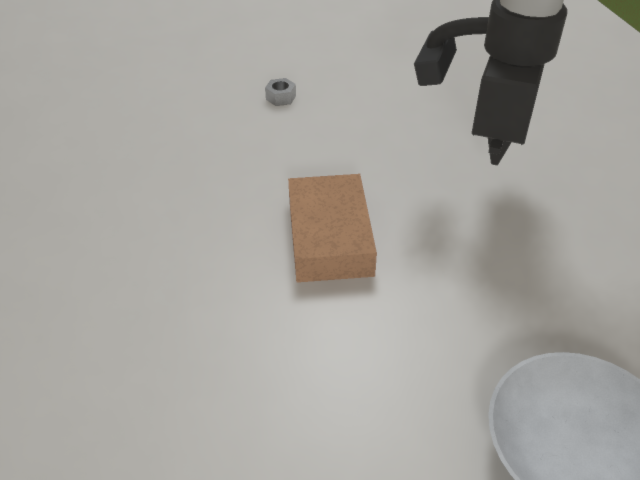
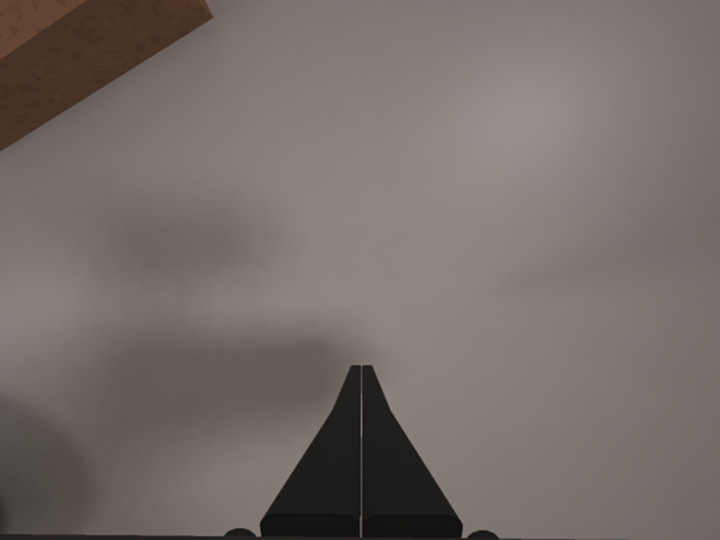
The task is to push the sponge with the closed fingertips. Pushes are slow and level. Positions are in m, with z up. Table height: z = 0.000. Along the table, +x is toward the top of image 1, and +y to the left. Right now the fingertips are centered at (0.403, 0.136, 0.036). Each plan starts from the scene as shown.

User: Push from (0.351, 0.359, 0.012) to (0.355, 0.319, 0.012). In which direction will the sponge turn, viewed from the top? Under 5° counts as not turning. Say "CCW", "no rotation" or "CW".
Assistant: CW

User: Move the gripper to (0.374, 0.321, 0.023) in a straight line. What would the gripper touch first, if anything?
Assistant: The sponge

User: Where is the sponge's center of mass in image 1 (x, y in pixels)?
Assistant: (329, 225)
